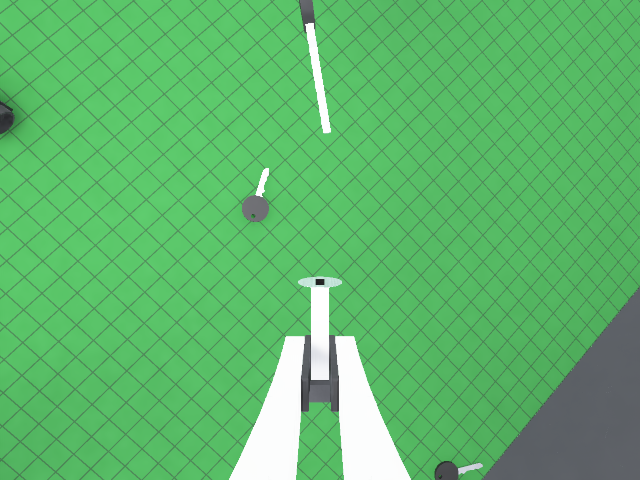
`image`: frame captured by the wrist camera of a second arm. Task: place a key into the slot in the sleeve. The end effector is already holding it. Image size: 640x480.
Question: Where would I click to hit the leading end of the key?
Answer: [327, 133]
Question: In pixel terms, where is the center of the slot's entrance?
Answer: [319, 282]
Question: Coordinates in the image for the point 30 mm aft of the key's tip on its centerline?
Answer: [307, 16]
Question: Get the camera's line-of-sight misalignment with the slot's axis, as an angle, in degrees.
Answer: 76 deg
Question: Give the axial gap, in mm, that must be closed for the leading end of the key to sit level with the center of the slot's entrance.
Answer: 42.0 mm
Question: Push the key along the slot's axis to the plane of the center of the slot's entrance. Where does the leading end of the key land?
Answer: [326, 284]
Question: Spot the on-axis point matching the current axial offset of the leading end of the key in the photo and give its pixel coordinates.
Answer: [319, 134]
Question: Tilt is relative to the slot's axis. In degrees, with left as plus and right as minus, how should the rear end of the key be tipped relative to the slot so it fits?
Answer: -10°
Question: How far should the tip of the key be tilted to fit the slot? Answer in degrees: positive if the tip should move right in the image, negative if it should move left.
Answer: -10°
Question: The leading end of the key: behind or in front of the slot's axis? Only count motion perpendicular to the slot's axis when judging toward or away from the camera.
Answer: in front
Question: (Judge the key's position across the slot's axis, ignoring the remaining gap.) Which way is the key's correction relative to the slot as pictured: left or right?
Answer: Left
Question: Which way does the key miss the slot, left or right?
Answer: right
